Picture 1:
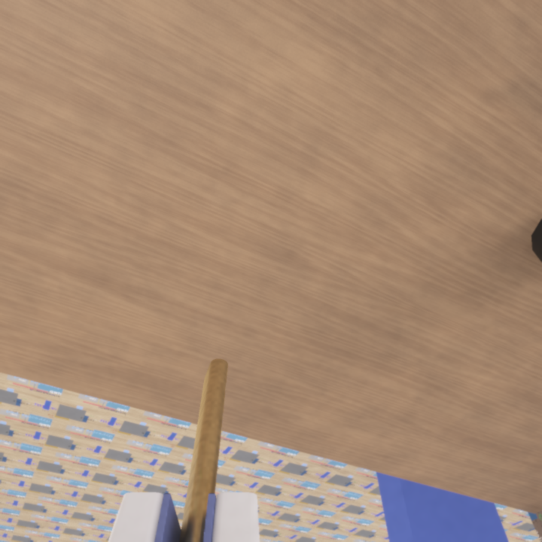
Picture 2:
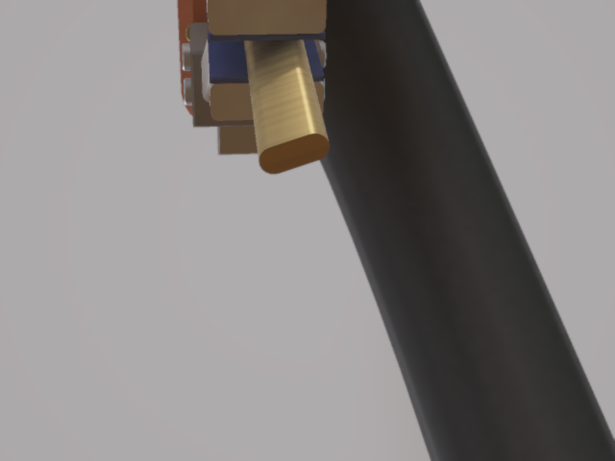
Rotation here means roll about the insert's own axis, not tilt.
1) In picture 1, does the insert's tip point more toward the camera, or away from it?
away

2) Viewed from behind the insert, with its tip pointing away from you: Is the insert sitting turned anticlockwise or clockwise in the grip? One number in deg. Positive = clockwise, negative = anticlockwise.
19

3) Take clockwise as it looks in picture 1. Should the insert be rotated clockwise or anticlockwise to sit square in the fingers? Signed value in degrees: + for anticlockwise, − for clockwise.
19
